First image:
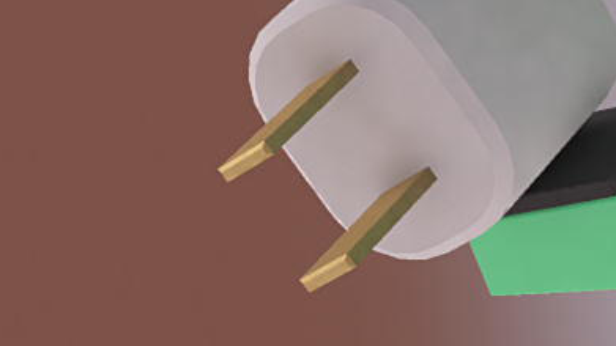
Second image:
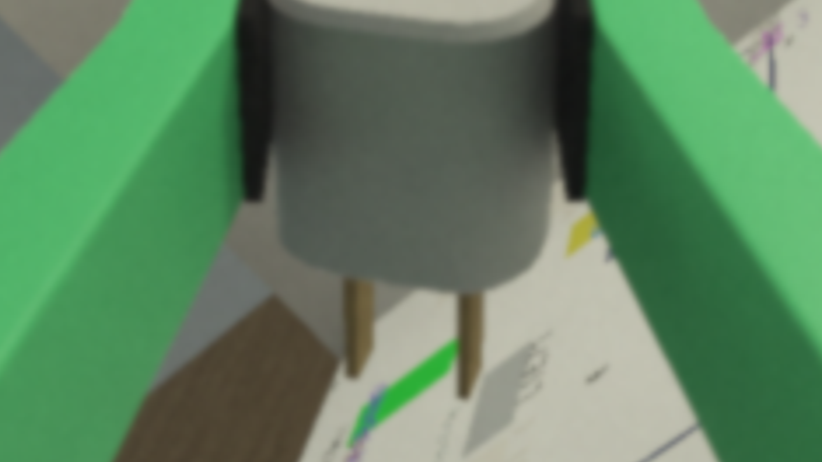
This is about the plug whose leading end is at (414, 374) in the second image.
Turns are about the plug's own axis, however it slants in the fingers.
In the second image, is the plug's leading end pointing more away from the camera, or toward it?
Away
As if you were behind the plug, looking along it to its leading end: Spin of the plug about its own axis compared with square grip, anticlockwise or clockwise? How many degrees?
Clockwise, 16 degrees
